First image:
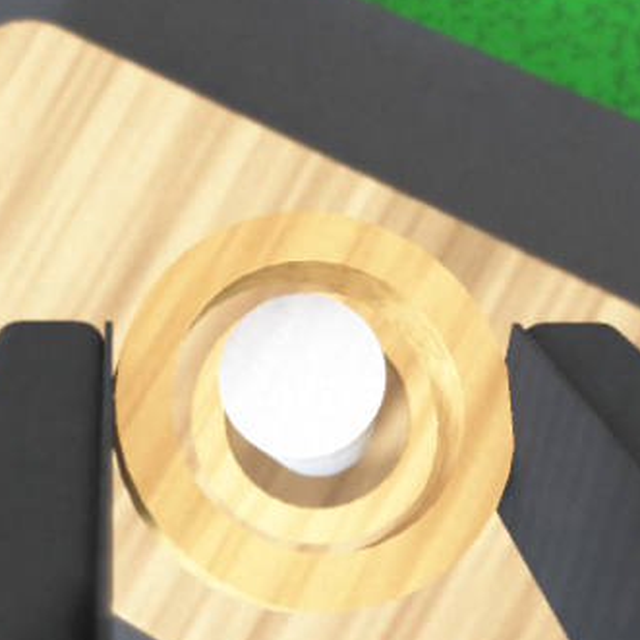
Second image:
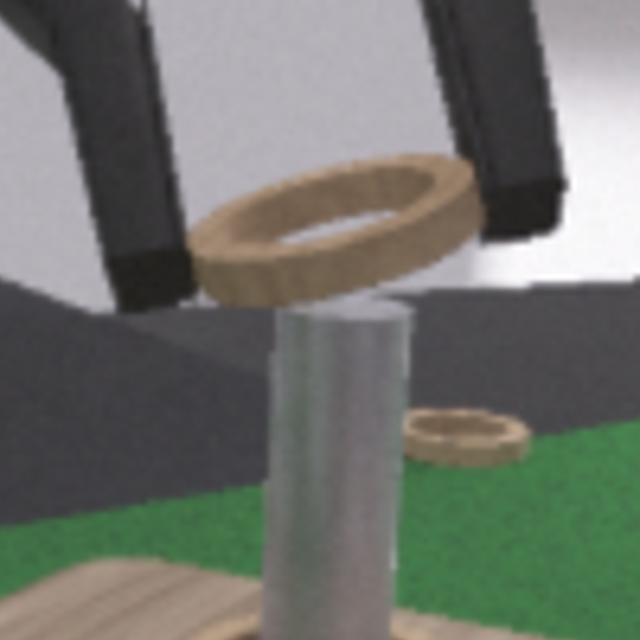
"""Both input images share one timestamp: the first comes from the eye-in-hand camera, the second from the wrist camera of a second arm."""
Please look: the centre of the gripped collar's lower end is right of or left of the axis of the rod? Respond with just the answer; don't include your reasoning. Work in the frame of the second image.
left
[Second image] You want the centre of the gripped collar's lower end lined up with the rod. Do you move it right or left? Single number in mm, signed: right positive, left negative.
0.7
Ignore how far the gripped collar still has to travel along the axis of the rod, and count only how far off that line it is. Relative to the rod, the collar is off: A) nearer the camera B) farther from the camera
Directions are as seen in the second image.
B
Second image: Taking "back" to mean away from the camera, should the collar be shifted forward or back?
forward
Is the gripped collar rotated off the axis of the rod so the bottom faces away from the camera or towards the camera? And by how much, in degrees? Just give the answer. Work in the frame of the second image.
away, 8.8 degrees
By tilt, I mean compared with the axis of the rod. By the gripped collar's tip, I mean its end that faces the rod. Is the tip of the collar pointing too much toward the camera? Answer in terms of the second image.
No
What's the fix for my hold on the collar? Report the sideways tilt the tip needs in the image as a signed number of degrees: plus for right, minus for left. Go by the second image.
-17.1°
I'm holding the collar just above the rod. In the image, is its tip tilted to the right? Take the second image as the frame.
Yes
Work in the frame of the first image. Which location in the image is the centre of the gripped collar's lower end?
(301, 417)
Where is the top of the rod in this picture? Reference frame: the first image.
(300, 375)
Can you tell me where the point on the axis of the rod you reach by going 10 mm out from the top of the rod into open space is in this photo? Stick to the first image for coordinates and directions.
(294, 358)
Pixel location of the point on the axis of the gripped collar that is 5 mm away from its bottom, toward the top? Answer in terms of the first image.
(319, 403)
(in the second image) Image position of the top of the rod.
(344, 305)
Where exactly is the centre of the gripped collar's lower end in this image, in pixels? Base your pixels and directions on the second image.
(340, 250)
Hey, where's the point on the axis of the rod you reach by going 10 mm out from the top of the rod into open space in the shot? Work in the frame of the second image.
(350, 211)
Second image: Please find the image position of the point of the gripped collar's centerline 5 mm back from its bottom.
(329, 206)
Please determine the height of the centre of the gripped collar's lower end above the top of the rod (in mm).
5.2 mm
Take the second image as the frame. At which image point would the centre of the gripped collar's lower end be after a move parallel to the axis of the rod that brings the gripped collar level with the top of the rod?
(338, 298)
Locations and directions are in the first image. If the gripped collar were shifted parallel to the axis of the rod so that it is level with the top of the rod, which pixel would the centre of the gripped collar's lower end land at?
(304, 422)
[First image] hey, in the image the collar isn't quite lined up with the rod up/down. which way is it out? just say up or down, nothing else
down
